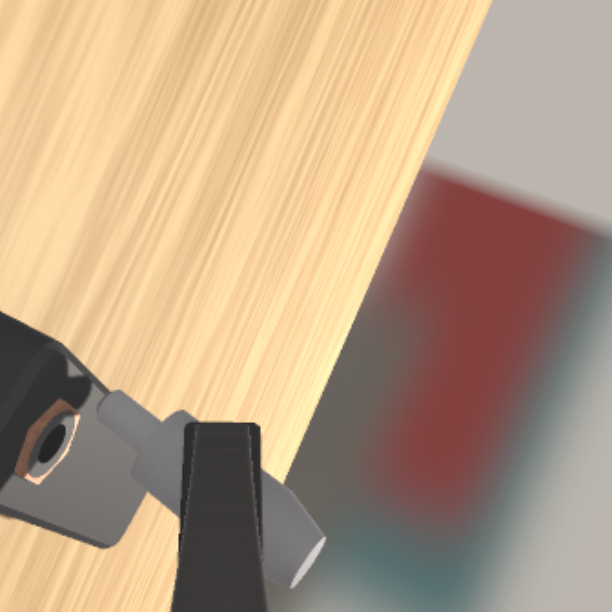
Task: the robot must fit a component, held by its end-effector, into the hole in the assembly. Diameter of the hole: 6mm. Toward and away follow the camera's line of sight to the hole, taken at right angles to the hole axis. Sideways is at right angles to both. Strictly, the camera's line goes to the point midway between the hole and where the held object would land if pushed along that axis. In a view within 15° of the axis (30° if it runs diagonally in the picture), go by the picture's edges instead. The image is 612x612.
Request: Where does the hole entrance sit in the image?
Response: [52, 443]
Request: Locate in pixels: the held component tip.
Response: [105, 402]
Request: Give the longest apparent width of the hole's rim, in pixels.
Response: 45
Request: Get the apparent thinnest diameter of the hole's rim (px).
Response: 17
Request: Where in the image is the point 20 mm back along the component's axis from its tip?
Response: [208, 483]
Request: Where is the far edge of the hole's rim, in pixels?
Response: [59, 447]
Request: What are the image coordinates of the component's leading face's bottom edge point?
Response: [97, 412]
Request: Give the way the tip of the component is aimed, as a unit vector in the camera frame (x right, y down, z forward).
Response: [-0.77, -0.49, 0.41]
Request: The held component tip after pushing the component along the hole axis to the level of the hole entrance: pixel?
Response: [98, 398]
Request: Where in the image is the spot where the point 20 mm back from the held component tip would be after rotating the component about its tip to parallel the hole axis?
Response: [222, 464]
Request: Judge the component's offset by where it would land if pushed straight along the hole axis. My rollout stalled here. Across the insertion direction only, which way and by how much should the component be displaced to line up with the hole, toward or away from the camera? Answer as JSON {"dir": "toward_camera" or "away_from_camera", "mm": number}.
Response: {"dir": "toward_camera", "mm": 6.4}
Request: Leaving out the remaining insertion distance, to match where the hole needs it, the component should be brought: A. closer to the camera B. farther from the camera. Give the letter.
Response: A
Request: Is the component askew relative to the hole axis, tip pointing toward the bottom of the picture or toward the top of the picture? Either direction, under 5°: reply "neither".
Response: up
